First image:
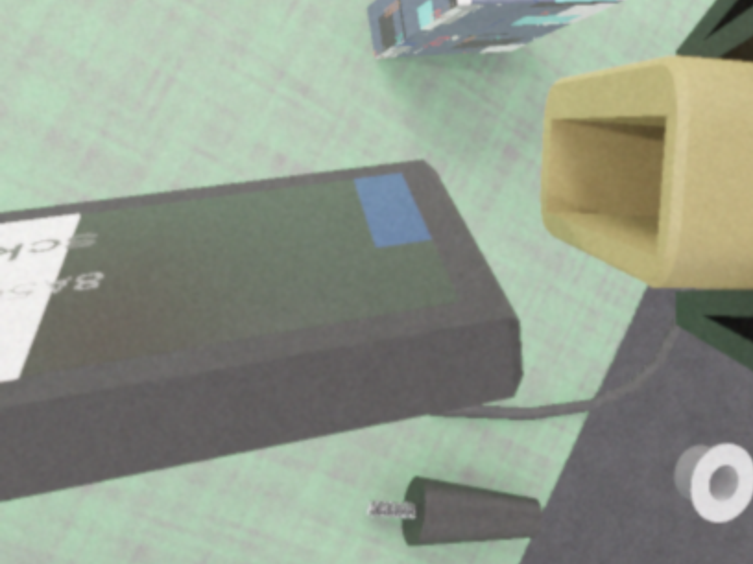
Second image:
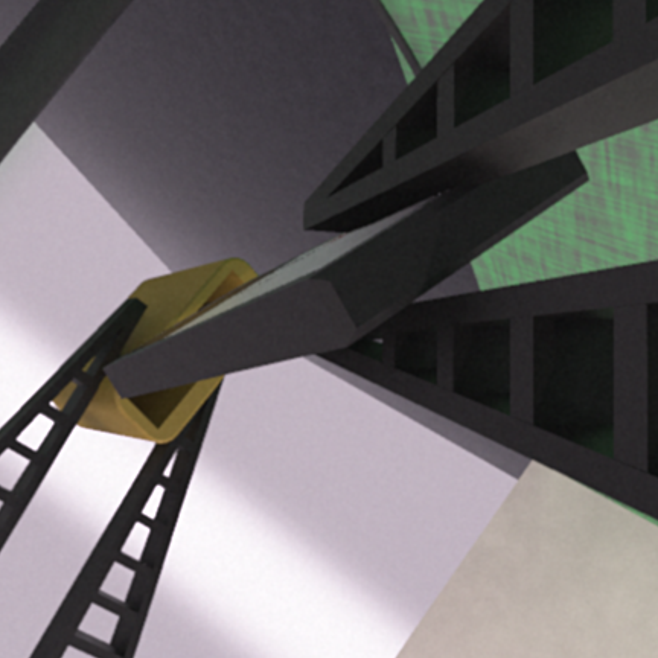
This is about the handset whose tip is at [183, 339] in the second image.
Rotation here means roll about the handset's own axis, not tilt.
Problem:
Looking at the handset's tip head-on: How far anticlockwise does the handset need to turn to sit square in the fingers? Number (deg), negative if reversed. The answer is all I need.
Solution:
31
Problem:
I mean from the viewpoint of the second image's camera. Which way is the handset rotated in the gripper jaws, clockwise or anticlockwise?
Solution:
Anticlockwise
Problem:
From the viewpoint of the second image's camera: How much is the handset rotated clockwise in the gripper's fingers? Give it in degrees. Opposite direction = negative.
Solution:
-31
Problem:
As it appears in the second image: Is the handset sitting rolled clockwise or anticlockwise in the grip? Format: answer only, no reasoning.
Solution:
Anticlockwise
